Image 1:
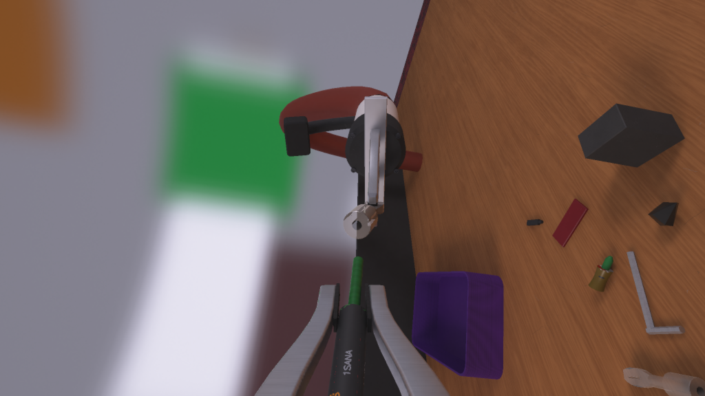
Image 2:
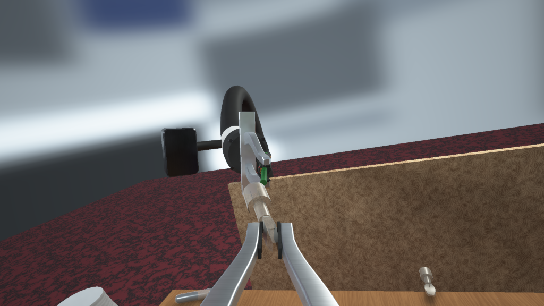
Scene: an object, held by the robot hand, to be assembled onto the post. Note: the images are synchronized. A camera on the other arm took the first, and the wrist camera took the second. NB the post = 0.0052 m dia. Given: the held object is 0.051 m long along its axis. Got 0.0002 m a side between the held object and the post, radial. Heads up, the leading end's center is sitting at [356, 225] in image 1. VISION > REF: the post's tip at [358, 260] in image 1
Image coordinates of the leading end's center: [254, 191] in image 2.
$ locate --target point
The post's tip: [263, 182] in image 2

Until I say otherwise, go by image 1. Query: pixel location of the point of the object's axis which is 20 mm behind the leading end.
[366, 215]
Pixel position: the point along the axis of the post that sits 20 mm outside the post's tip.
[360, 236]
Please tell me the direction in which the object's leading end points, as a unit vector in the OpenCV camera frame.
[-0.30, 0.22, -0.93]
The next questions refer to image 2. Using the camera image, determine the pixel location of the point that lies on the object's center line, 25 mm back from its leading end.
[263, 214]
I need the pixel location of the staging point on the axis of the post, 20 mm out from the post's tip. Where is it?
[262, 192]
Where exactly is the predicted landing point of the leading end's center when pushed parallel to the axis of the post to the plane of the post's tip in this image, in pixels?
[255, 180]
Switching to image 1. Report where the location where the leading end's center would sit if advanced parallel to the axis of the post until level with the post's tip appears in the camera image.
[353, 250]
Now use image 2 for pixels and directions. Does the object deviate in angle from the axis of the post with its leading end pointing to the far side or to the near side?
Near side
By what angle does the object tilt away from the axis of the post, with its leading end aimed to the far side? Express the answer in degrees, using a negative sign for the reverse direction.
-11
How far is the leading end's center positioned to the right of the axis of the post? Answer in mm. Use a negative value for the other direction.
-6
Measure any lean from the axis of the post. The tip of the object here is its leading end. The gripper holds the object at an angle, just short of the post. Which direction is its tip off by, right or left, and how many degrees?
Left, 17 degrees
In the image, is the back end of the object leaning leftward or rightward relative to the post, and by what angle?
Rightward, 17°
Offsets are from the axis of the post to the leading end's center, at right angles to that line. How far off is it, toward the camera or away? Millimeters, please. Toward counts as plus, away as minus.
+1 mm
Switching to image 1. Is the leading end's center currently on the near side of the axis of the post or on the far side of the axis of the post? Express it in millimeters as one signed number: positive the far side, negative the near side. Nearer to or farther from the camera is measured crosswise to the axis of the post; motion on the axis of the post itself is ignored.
-6
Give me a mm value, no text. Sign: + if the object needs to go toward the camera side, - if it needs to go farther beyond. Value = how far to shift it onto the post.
-6
